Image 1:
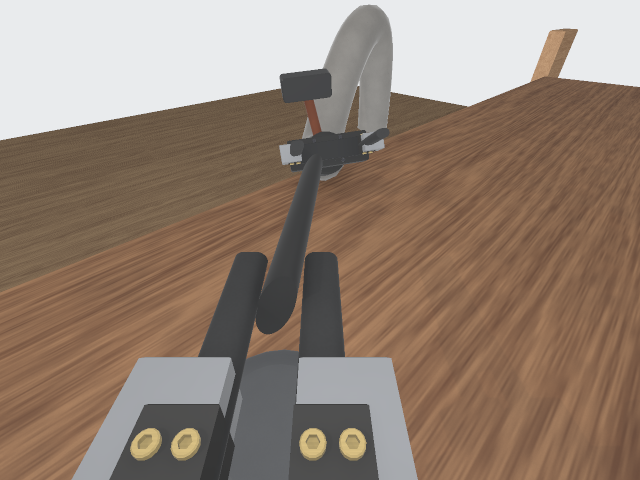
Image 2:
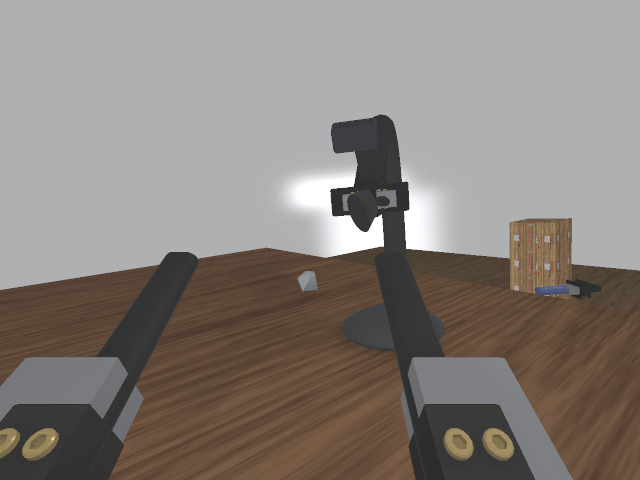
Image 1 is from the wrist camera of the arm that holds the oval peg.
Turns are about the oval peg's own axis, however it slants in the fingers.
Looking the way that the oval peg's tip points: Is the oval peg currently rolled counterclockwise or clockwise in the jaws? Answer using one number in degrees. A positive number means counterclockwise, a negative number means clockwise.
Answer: -20
